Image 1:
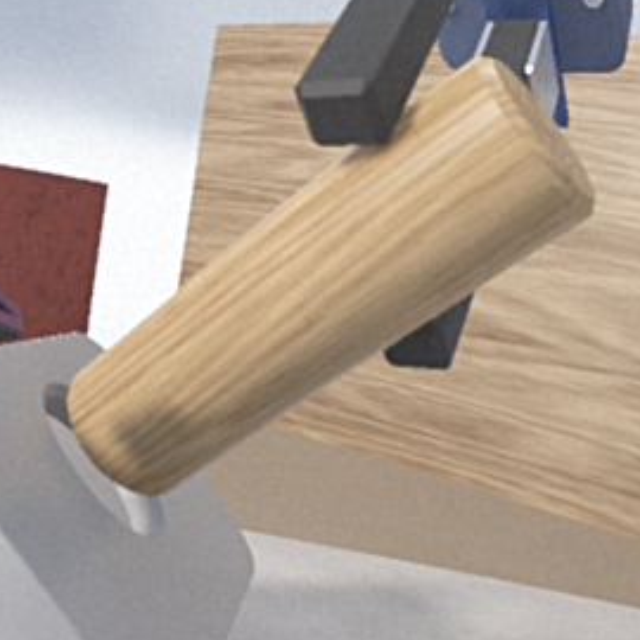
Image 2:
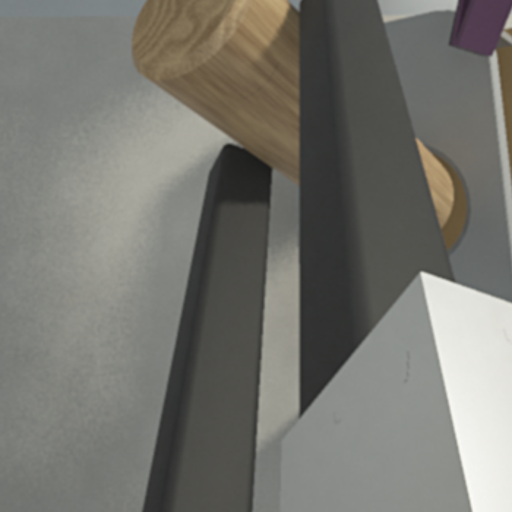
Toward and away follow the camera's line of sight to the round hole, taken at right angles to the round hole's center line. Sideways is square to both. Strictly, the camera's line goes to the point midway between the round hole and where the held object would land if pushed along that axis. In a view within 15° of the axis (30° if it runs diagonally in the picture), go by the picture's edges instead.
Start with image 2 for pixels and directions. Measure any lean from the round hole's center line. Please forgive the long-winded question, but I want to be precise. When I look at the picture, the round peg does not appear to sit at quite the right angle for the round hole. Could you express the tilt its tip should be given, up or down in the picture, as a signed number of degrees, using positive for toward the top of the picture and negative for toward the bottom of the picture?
+22°

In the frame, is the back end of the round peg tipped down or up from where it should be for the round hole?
up

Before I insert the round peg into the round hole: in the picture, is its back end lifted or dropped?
Lifted

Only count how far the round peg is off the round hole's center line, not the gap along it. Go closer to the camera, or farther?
Farther.

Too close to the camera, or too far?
Too close.
